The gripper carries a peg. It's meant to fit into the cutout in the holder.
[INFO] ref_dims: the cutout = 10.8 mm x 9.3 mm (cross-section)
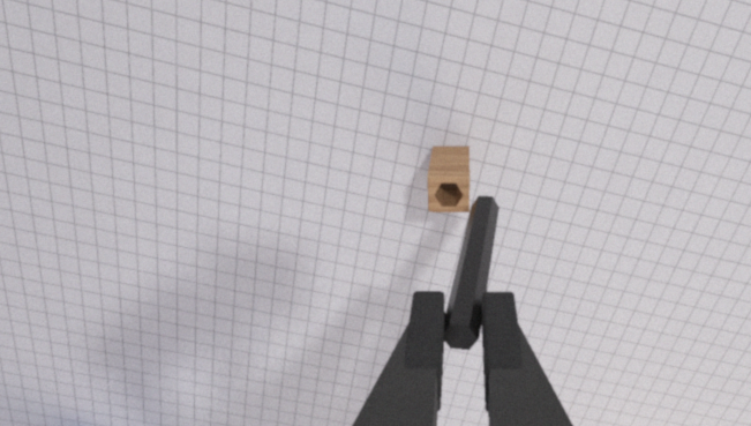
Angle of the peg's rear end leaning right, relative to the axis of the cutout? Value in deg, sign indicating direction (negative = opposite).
-7

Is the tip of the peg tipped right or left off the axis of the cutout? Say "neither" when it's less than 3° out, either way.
Right

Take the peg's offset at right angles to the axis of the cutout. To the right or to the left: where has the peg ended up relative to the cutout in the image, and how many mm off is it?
To the right, 13.4 mm

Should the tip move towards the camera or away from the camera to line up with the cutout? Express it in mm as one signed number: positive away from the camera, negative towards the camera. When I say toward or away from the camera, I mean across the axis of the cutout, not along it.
-2.8

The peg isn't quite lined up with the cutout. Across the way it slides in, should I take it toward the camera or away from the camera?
toward

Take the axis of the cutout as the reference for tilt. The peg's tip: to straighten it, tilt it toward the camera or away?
Away, by 6°.

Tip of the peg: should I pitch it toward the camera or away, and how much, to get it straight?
Away, 6°

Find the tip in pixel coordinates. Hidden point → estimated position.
(485, 206)

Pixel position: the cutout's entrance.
(448, 195)

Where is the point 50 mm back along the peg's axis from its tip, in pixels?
(469, 288)

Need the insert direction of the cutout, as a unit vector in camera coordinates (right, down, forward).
[0.01, -0.48, 0.88]

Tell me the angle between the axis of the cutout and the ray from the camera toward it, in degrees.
21°

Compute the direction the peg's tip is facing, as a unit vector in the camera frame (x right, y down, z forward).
[0.14, -0.56, 0.82]

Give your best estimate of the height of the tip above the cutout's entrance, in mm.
4.3 mm

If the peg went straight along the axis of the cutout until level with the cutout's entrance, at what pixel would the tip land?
(485, 201)

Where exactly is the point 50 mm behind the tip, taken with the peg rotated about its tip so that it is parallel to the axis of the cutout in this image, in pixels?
(491, 274)
